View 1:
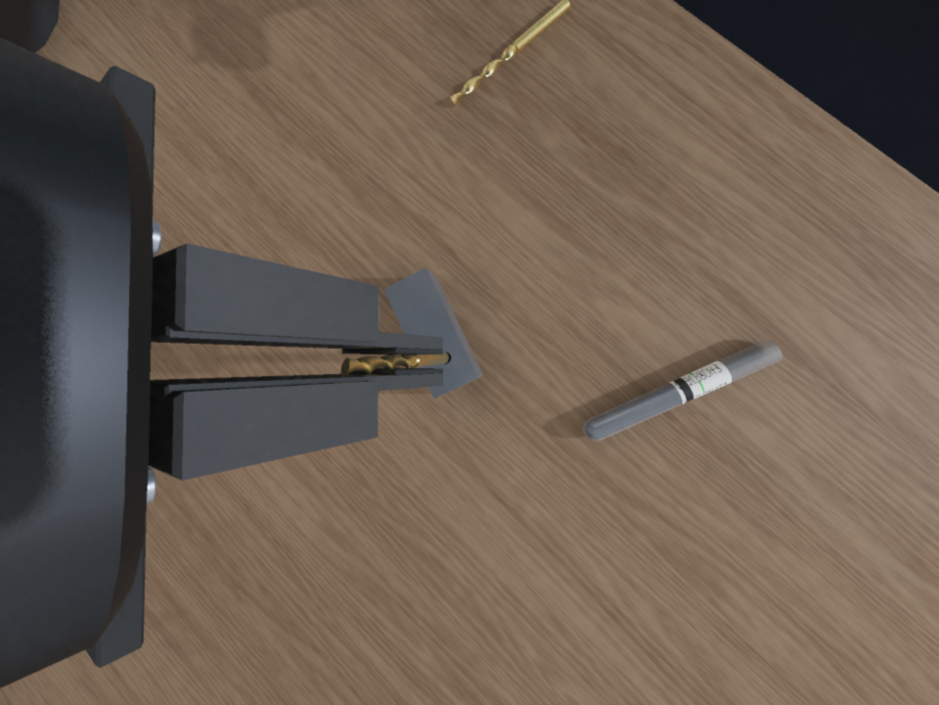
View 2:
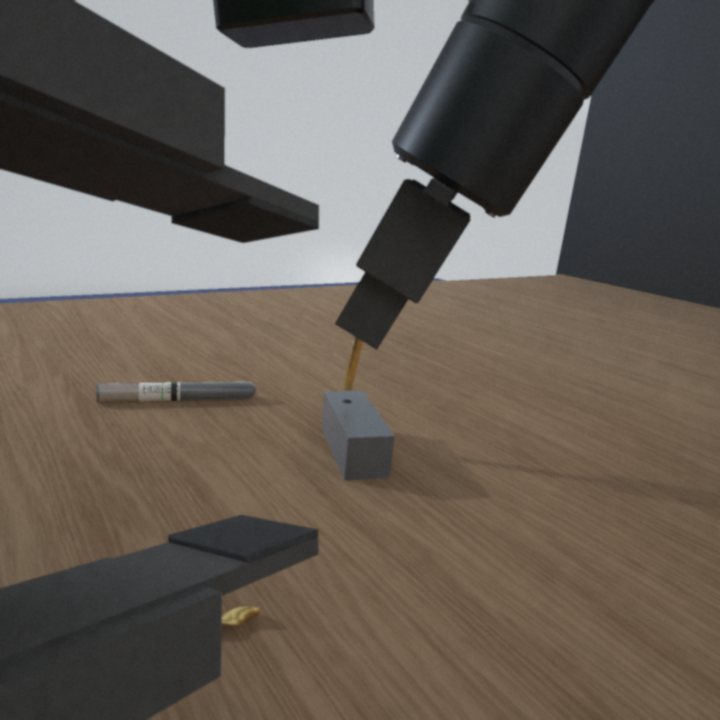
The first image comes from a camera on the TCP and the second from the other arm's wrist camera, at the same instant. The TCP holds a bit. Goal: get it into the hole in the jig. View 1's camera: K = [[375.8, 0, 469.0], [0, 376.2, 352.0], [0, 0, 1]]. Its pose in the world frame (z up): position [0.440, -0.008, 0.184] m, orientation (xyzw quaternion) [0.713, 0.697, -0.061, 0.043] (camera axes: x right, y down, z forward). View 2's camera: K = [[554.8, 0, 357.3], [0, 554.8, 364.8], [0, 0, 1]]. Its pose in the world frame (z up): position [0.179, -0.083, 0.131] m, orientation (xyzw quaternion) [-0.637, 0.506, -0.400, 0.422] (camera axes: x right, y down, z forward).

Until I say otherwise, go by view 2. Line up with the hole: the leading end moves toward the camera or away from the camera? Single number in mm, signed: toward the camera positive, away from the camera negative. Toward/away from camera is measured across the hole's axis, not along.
0.1
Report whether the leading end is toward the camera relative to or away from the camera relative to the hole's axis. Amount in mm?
away, 0.1 mm
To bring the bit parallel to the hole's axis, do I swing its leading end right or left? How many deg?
right, 8 deg
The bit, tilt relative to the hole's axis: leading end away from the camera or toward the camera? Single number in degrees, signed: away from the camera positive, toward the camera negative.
-1
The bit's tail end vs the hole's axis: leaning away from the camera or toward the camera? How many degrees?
away, 1 deg
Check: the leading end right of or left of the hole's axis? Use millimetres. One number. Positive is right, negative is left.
-0.7
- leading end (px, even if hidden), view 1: (443, 357)
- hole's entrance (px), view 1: (445, 357)
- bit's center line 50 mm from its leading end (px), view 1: (385, 363)
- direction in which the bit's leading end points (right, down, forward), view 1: [0.27, -0.02, 0.96]
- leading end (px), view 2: (347, 389)
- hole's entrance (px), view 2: (347, 401)
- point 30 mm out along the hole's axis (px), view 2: (352, 345)
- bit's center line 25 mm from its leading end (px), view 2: (357, 342)
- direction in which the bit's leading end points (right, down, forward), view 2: [-0.22, 0.93, 0.30]
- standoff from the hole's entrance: 6.7 mm
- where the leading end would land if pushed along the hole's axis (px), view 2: (346, 401)
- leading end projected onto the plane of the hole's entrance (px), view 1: (446, 357)
